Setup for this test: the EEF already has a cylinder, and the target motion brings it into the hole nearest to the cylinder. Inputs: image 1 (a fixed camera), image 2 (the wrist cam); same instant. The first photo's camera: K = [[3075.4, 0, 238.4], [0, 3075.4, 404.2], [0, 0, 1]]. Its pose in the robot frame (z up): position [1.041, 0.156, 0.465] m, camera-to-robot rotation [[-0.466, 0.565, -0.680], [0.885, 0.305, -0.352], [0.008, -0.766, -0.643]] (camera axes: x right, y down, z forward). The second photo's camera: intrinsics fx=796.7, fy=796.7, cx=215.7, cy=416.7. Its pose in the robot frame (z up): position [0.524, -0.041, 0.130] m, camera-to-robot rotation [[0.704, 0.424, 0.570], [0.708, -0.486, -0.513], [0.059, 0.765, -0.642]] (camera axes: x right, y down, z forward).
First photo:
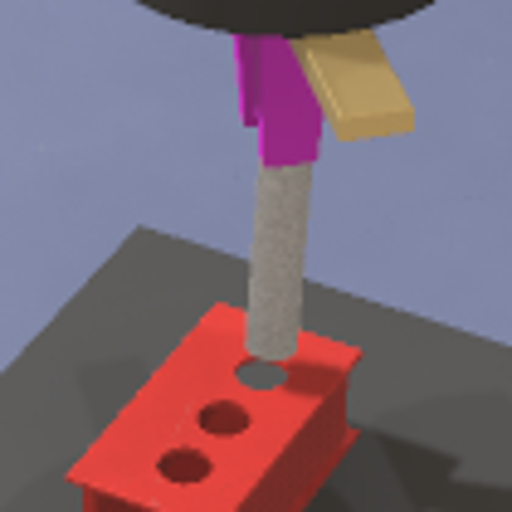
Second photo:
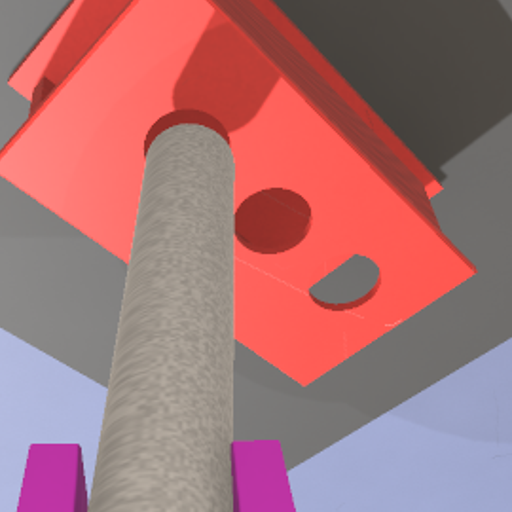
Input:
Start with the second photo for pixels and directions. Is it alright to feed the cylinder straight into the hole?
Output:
No. Swing the cylinder's tail end 4° right and 5° away from the camera, pivoting on its tip. Shift the cylinder 2.0 mm away from the camera. Then guide it straight in.
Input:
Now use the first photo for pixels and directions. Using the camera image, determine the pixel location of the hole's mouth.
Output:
(261, 372)
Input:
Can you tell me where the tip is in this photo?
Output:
(271, 346)
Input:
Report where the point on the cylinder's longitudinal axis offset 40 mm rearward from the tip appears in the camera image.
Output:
(283, 190)
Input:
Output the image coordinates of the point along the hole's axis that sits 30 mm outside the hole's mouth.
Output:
(263, 265)
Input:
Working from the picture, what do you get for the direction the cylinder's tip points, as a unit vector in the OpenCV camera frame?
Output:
[-0.06, 0.82, 0.56]
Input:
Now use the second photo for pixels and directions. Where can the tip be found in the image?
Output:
(190, 166)
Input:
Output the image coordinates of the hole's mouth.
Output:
(187, 150)
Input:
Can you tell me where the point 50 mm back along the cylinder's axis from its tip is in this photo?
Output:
(166, 449)
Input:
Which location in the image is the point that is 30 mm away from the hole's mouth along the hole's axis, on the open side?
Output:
(196, 293)
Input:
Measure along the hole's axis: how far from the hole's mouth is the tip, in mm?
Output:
7.2 mm
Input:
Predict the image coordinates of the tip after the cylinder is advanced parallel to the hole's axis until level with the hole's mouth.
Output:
(188, 136)
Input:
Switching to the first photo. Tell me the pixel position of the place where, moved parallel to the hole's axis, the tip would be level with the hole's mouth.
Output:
(270, 371)
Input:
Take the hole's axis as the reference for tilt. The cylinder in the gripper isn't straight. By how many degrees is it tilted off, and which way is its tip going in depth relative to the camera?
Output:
6°, tip toward the camera
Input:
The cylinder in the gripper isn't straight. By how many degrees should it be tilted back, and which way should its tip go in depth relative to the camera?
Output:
6°, tip away from the camera
